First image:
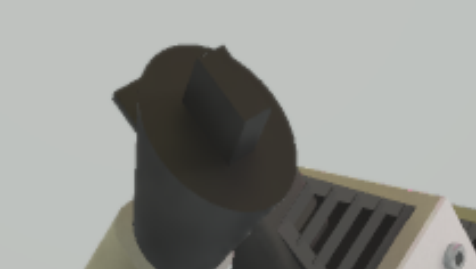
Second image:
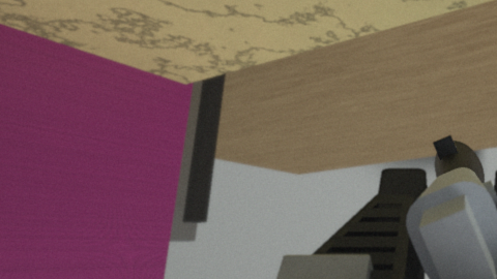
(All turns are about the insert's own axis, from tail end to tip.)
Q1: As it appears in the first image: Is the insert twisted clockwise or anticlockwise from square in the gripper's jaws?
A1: Clockwise
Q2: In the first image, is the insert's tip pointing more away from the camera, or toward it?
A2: Toward
